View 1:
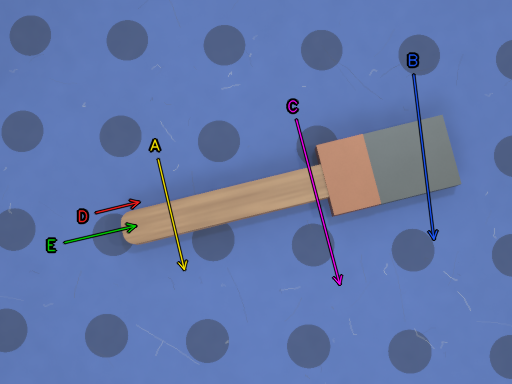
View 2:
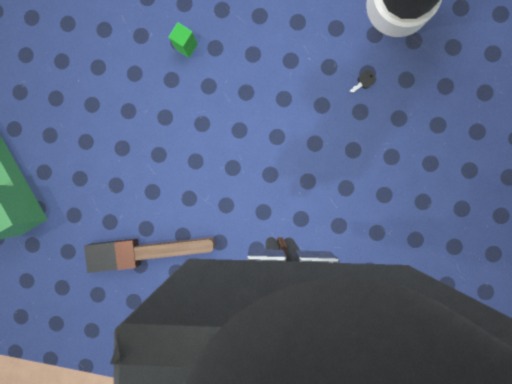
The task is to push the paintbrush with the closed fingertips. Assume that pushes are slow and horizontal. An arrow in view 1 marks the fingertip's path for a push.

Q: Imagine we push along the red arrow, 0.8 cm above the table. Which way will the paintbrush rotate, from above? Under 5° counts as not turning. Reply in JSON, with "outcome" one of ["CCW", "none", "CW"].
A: {"outcome": "none"}
